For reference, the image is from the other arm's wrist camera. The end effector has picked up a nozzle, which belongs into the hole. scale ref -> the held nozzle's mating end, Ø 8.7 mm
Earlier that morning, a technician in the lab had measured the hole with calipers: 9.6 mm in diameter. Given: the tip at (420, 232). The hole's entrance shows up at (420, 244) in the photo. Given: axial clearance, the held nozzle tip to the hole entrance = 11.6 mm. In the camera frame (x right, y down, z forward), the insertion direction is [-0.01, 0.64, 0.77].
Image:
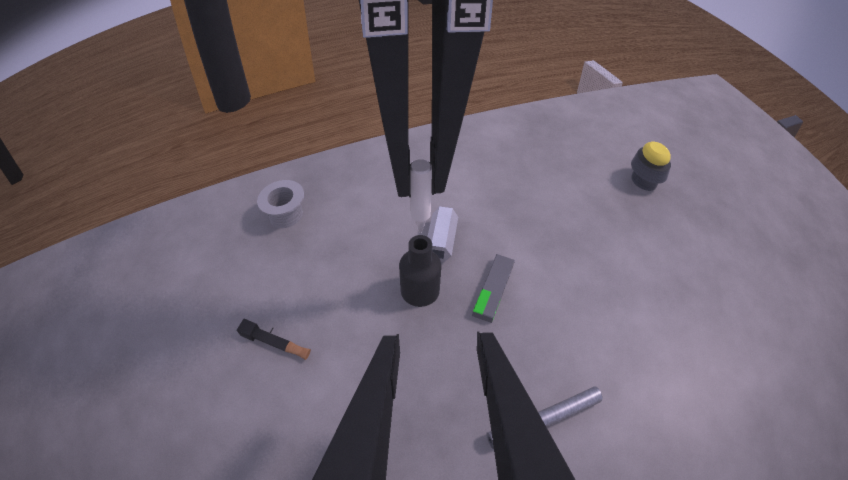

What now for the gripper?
It's lined up and straight, so slide it straight in.
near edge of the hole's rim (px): (420, 250)
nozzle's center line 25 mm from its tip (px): (420, 204)
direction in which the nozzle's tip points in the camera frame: [-0.01, 0.64, 0.77]
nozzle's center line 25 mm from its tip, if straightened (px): (420, 204)
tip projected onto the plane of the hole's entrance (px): (420, 244)
